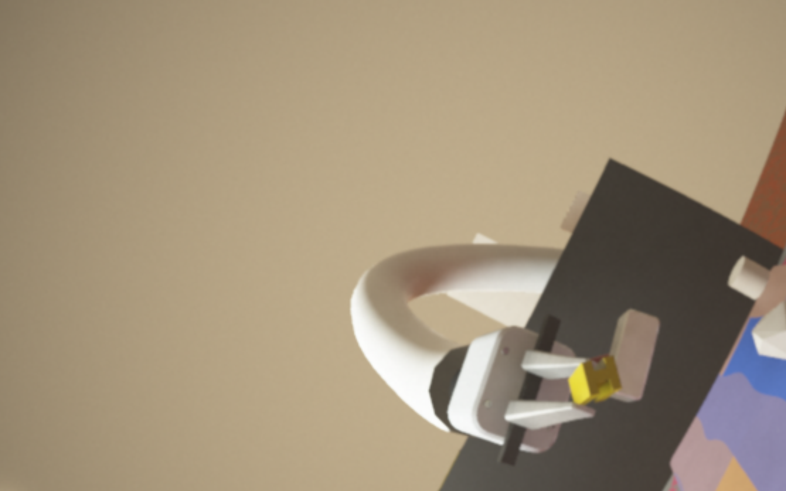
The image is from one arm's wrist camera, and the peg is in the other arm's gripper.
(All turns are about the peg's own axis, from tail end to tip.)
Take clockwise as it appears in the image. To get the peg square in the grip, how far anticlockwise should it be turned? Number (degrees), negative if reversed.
-31
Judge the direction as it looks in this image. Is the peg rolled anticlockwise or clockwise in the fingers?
Anticlockwise
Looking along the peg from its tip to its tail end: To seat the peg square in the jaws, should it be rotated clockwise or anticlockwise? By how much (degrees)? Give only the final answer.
Clockwise, 31°
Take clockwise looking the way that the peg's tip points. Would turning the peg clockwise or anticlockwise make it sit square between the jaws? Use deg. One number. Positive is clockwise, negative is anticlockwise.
-31
